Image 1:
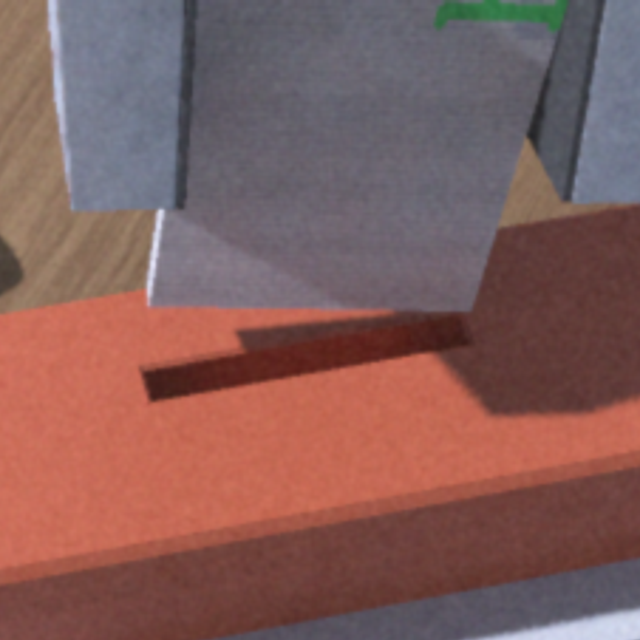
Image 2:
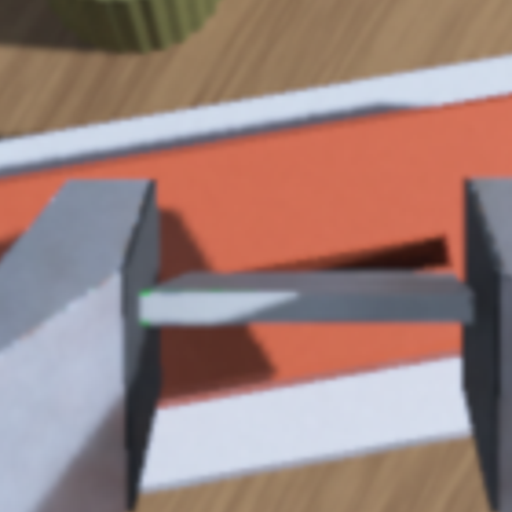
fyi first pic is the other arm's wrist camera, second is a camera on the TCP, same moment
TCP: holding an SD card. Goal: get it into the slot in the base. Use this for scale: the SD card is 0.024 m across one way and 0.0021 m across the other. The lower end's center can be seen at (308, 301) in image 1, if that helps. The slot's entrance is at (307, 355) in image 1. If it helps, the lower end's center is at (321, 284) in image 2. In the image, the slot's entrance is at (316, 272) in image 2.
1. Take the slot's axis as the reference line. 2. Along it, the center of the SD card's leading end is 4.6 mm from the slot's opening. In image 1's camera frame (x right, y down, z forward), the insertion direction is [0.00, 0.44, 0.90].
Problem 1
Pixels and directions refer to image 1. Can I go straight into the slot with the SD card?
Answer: No. Tilt the SD card's top 10° nearer to the camera, pivoting on its lower end. Twist it 10° anticlockwise, as seen from its top. Shift the SD card 0.7 mm to the right and 1.5 mm nearer to the camera. Then guide it straight in.
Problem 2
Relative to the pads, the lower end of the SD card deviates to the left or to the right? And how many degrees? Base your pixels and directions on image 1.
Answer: left, 2°
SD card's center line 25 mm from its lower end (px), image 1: (372, 22)
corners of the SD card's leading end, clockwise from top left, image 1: (146, 288), (465, 293), (470, 313), (148, 308)
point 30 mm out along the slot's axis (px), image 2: (326, 223)
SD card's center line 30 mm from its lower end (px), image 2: (306, 306)
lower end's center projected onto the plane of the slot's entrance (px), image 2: (319, 290)
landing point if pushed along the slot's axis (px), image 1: (301, 337)
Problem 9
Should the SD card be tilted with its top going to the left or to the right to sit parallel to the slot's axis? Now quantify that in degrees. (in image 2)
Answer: right, 4°
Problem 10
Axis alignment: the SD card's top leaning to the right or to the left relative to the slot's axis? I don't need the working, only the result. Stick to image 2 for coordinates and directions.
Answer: left
